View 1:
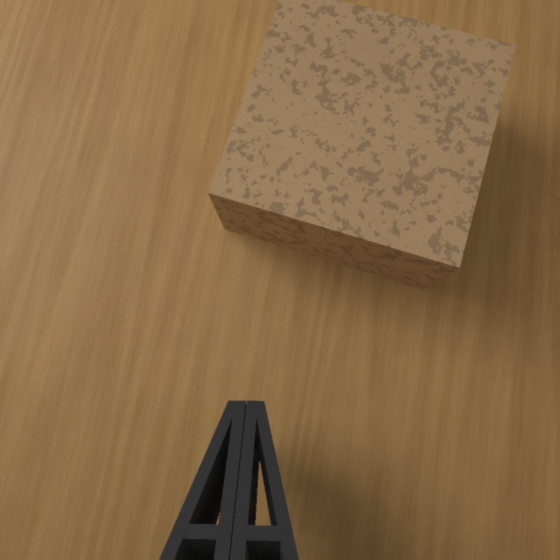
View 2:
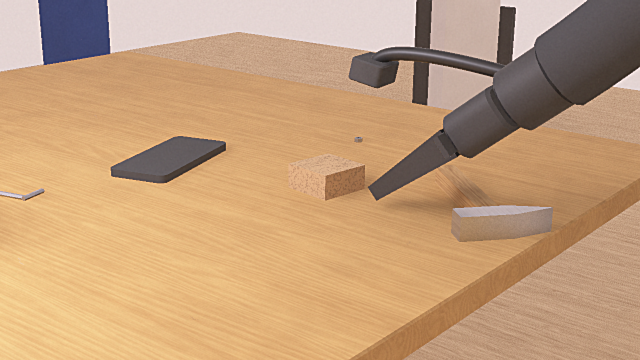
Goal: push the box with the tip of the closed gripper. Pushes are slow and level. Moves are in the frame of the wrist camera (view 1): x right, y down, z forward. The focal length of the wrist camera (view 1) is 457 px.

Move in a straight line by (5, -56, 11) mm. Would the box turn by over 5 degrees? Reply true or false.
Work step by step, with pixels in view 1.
The push goes from (248, 422) to (271, 197).
In view 1, it goes mostly up.
The center of mass is at (357, 145).
The push's line passes left of the center of mass.
Pushing up, left of the center of mass, turns it clockwise.
Answer: true

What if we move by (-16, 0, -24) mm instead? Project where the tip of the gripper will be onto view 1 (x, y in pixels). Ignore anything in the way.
(150, 463)

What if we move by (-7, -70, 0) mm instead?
(220, 128)

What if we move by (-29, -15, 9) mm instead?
(140, 352)

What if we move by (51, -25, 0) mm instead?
(461, 318)

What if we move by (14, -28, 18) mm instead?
(304, 301)

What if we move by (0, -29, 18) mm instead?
(252, 297)
